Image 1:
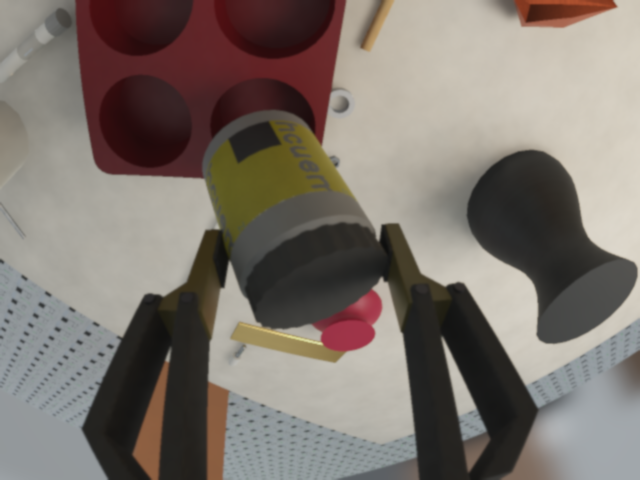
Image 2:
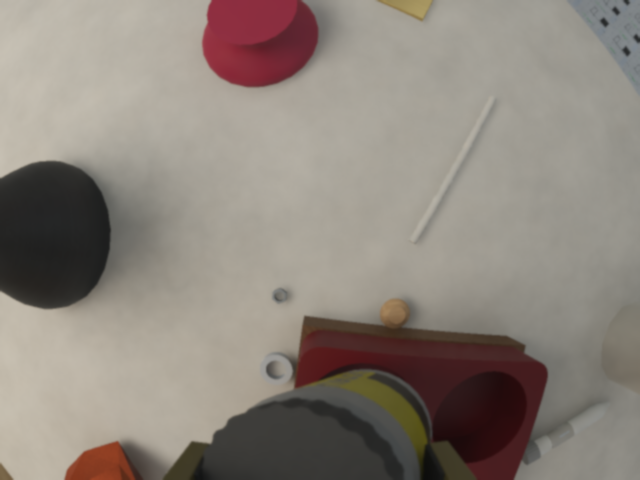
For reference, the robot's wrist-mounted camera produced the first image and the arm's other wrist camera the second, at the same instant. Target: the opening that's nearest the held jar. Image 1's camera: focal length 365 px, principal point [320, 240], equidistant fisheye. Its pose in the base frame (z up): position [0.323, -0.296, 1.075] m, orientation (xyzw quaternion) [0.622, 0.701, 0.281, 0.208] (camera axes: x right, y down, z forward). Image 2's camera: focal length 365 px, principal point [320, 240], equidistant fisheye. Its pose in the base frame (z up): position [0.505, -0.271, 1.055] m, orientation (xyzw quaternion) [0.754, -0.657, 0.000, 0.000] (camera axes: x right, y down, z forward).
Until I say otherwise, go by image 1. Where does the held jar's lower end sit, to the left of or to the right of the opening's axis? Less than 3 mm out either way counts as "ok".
ok
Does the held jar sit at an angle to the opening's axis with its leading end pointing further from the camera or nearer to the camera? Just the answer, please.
Nearer
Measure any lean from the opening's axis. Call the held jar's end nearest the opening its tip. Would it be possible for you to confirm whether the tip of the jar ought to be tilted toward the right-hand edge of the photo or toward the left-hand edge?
It ought to be tilted toward the right-hand edge.
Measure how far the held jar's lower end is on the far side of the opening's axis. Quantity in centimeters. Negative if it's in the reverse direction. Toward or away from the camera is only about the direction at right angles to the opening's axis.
+0.5
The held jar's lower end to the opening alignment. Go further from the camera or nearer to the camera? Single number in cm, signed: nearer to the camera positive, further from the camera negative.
+0.5
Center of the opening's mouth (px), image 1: [262, 128]
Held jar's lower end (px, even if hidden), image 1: [258, 157]
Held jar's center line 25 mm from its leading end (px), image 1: [273, 188]
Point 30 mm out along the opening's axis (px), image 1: [258, 150]
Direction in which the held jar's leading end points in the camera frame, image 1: [-0.40, -0.76, 0.51]
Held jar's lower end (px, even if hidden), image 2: [366, 431]
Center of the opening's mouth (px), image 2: [359, 415]
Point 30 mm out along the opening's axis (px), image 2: [366, 443]
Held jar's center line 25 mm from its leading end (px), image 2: [352, 446]
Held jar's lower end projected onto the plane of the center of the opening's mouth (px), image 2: [360, 407]
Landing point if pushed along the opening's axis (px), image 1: [262, 136]
